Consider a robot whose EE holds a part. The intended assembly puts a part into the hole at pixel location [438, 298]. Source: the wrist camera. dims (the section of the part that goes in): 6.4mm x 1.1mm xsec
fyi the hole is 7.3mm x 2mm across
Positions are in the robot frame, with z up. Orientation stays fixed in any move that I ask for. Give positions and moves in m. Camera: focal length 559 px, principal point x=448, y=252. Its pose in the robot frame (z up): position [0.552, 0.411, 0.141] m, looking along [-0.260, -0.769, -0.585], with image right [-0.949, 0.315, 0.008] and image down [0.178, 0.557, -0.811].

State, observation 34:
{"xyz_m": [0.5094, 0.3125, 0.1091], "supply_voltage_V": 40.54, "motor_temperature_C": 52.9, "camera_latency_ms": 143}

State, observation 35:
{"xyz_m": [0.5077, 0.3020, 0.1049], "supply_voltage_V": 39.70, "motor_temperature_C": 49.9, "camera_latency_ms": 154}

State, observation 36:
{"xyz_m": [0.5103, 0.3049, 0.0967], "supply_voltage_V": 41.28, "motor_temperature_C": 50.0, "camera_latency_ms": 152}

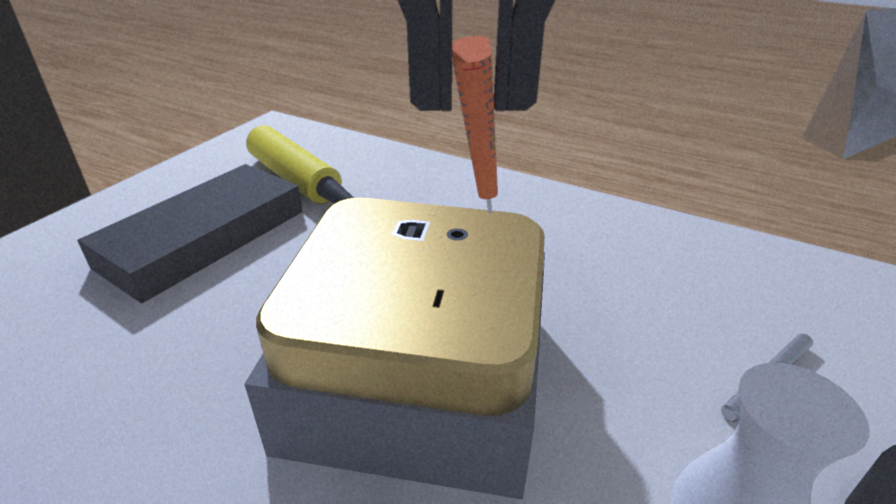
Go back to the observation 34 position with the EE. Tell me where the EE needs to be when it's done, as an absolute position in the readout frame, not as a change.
[0.5094, 0.3125, 0.1091]
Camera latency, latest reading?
152 ms
